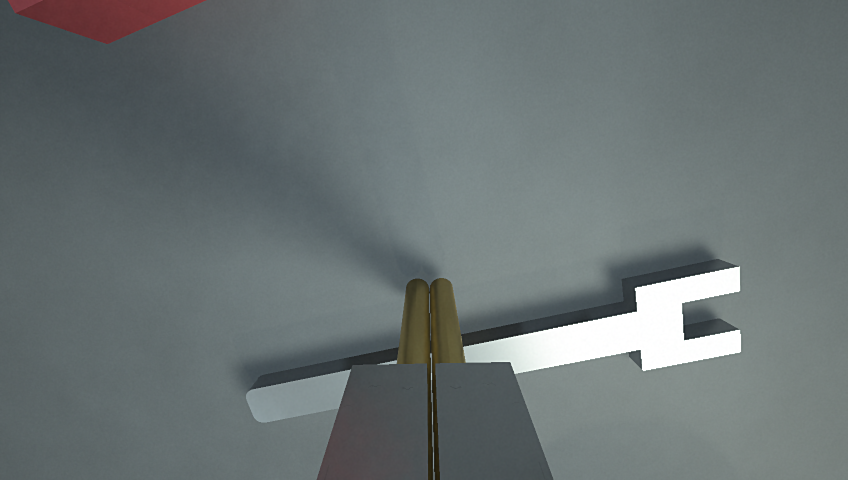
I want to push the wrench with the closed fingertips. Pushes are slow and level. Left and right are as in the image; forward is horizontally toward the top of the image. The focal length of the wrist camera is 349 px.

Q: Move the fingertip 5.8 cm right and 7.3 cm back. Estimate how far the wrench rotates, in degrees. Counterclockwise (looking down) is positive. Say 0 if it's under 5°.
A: 33
